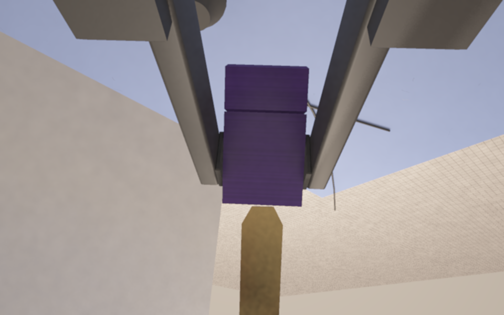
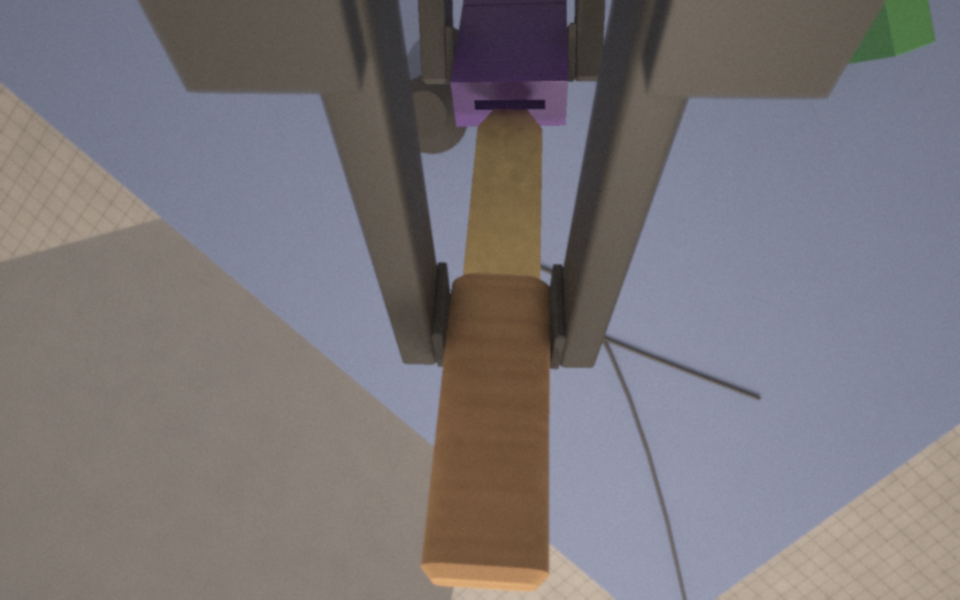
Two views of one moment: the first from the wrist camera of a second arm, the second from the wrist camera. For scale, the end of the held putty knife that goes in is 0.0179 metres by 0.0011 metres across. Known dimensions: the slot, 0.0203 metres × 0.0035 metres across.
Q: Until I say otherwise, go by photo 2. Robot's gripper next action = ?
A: Turn the held putty knife 3 degrees counterclockwise, as seen from its back end. Then push it straight in.
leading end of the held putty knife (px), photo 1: [262, 206]
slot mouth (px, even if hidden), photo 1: [262, 200]
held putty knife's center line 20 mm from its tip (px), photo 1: [261, 250]
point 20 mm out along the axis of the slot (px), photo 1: [260, 244]
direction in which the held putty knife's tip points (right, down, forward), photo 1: [0.03, -0.99, -0.13]
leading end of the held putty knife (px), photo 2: [510, 109]
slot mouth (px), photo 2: [509, 104]
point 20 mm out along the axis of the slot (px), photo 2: [506, 154]
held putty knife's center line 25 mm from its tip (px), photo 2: [507, 174]
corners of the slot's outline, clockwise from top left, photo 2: [473, 100], [545, 99], [545, 109], [474, 110]
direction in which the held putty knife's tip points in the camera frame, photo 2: [0.06, -0.84, 0.55]
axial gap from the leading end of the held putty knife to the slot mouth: 2.6 mm
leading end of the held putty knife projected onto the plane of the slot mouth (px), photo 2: [511, 103]
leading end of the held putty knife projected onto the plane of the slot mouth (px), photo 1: [263, 200]
